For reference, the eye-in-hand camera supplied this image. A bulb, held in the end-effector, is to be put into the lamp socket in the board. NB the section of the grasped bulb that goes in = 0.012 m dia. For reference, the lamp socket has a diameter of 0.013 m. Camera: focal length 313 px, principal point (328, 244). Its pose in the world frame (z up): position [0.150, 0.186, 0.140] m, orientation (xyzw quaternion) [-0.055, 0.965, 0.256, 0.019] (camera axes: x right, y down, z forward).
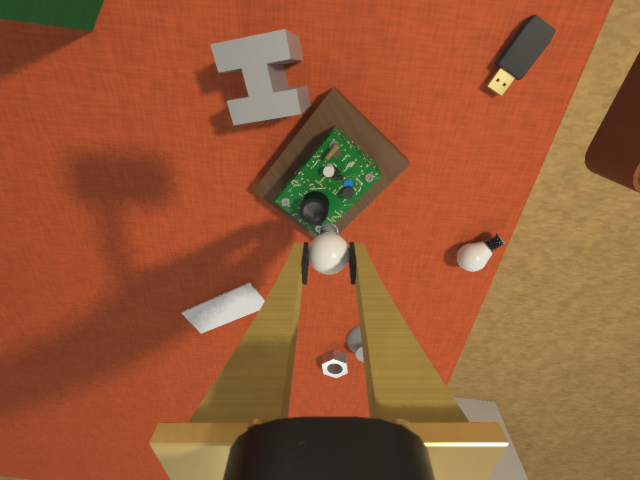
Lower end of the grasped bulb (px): (328, 230)
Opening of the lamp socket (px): (313, 211)
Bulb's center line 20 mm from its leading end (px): (328, 247)
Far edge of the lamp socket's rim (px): (312, 221)
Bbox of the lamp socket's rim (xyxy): [303, 202, 324, 221]
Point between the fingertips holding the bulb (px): (328, 251)
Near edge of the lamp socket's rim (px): (315, 202)
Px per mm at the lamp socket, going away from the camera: 1.5
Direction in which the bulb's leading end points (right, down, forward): [0.00, -0.53, 0.85]
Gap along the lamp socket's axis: 4.6 mm
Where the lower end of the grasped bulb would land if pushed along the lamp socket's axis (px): (329, 227)
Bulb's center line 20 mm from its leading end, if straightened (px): (326, 246)

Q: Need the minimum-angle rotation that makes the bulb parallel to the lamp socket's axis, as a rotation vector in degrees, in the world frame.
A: [2, 4, 0]

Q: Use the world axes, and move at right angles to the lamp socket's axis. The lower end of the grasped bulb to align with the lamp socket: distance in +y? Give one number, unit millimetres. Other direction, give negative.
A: -9.5

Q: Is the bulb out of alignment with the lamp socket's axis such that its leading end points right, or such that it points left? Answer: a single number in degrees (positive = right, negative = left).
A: -4.1

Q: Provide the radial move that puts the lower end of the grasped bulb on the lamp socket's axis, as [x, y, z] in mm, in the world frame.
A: [10.7, -9.5, 0.0]

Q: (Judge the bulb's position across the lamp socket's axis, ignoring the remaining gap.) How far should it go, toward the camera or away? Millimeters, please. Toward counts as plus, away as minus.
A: +8.4 mm
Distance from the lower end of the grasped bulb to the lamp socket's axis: 14.3 mm
